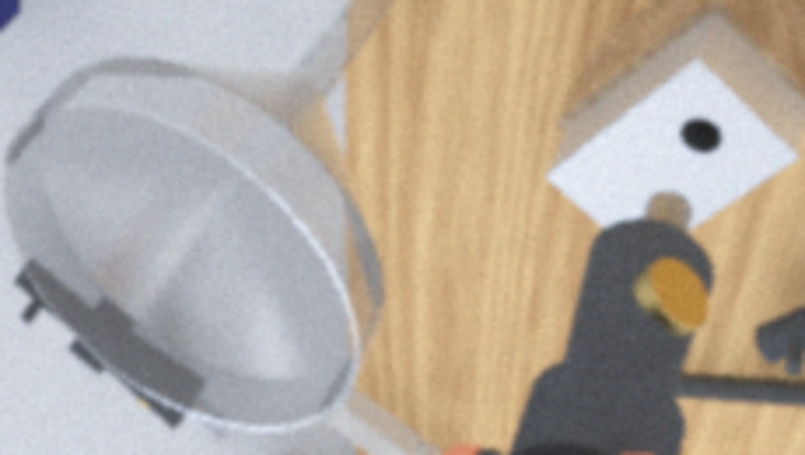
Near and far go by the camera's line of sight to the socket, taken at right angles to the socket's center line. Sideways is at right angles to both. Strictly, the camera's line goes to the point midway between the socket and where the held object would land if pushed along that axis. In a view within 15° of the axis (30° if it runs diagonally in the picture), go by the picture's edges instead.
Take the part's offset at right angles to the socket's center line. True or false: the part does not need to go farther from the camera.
False
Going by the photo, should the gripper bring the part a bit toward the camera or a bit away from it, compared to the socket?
A bit away from the camera, 3.9 mm.
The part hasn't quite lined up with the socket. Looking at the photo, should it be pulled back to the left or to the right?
It should be pulled back to the right.
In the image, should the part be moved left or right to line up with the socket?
Right
